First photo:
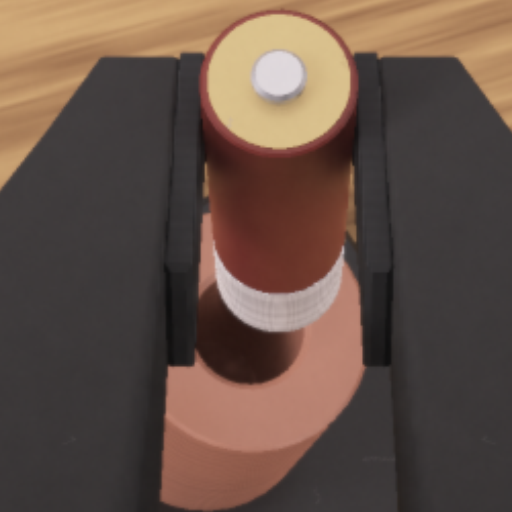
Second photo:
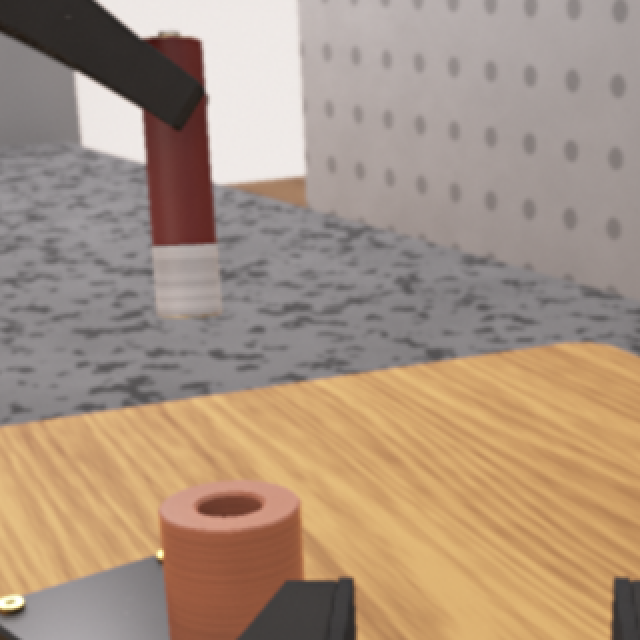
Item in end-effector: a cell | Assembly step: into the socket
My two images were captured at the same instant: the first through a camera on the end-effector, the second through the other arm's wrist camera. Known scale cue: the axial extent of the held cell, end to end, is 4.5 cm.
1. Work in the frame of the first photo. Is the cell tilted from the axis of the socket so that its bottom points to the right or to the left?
Right

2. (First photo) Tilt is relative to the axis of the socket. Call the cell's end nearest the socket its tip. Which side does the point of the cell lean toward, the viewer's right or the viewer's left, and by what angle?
The viewer's right, 10°

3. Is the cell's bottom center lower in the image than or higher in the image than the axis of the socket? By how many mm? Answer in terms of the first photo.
Lower, 4.4 mm
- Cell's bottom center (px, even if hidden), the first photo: [278, 272]
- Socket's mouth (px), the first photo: [248, 326]
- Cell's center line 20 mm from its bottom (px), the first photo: [278, 196]
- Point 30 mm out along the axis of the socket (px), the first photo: [307, 233]
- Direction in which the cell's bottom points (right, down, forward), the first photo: [0.00, 0.42, 0.91]
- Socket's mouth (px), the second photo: [229, 504]
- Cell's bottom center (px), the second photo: [189, 315]
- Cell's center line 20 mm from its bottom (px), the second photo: [180, 192]
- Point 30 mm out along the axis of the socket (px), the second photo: [217, 334]
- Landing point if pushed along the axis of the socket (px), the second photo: [204, 499]
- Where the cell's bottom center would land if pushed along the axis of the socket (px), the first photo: [217, 369]
